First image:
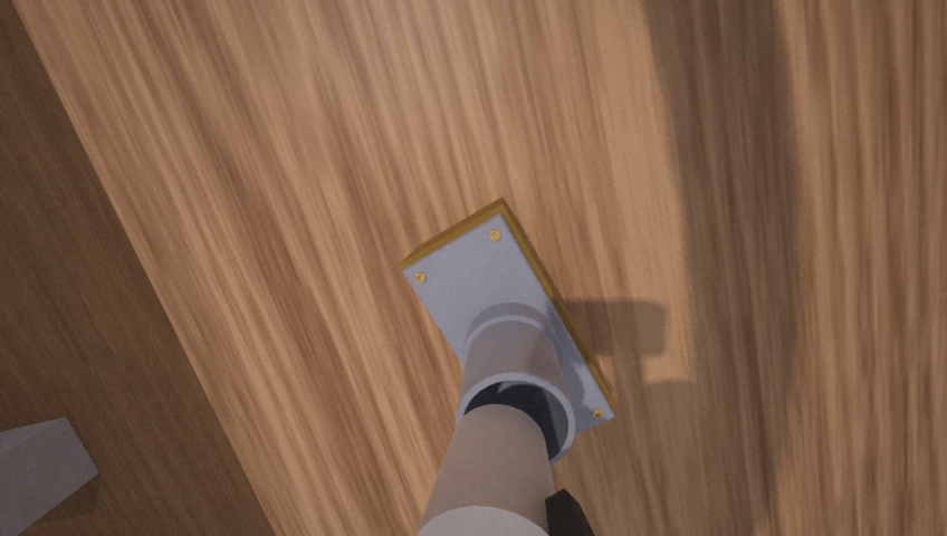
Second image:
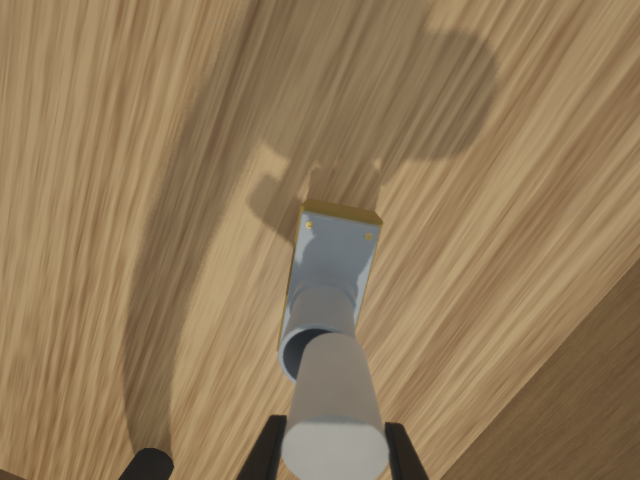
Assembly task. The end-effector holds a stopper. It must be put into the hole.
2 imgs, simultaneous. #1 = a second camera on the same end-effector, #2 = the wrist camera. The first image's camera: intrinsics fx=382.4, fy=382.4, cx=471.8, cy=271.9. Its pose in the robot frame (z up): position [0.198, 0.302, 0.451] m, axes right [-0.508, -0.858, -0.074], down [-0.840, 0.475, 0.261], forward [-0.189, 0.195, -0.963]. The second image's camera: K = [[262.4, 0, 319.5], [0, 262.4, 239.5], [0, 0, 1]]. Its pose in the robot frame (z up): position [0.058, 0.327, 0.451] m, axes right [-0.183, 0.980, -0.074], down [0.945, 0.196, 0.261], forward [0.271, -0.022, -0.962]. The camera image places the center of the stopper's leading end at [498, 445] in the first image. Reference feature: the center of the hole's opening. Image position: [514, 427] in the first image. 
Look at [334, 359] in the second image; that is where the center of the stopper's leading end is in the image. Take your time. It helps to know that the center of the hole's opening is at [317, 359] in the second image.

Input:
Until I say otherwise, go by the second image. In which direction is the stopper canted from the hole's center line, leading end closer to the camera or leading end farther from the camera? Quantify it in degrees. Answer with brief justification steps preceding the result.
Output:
If it were straight, the stopper would be seen about 40° from end-on
It's seen about 43° from end-on
Its rear end leans 43 - 40 = 3° farther from the camera, so its leading end points closer to the camera
So: 3 deg closer
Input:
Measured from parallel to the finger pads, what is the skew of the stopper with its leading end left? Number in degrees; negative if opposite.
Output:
1
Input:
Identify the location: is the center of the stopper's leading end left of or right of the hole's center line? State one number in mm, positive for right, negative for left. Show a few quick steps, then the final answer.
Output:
Leading end at [334, 359], hole at [317, 359]
Gap along the axis ≈ 0.9 mm
Pushed straight in, it lands at [334, 357]
Its miss has a component of 16.6 px right
Scale that way ≈ 2.41 px/mm
Offset = 16.6 / 2.41 = 6.9 mm
So: 6.9
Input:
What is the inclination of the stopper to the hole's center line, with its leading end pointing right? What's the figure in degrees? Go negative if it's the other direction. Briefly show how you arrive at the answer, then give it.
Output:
Leading end at [334, 359]
30 mm back along its center line: [334, 433]
If it were straight, that would be at [332, 428]
The difference has a component of 2.8 px right
At about 3.33 px/mm, that's 2.8 / 3.33 = 0.8 mm
Its rear end leans asin(0.8 / 30) = 2° that way, so its leading end points left
So: -2
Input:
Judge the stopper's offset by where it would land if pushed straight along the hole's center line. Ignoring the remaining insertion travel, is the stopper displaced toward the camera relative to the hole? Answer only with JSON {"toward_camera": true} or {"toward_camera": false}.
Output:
{"toward_camera": true}
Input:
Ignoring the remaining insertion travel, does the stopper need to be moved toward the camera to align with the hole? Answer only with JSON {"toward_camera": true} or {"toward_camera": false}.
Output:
{"toward_camera": false}
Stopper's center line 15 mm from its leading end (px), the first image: [494, 486]
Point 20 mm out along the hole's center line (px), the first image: [517, 483]
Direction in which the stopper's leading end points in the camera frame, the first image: [0.13, -0.24, 0.96]
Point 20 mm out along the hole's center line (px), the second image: [312, 400]
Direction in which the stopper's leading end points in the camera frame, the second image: [0.05, -0.31, 0.95]
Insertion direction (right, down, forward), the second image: [0.07, -0.26, 0.96]
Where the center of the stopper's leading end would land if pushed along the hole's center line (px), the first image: [498, 443]
